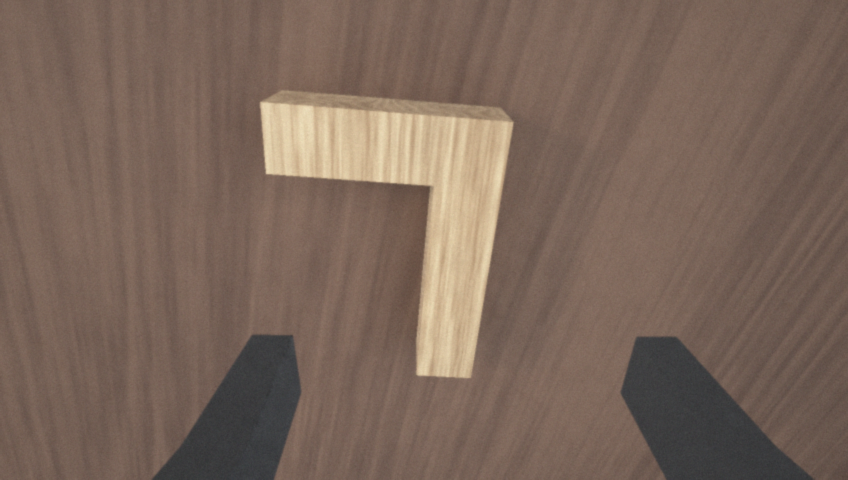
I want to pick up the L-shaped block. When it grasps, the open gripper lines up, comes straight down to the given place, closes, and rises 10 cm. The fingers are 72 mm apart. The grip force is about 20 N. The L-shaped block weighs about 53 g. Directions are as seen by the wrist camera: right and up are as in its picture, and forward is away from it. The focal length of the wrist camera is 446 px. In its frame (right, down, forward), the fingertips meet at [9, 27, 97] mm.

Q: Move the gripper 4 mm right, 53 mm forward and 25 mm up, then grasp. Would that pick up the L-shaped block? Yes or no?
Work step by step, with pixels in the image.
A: Open fingertips: [354, 245] and [567, 247]
Their height above the table: 31 mm
Way in: clear.
Between the pads: nothing. They close 7 mm short of it.
Answer: No
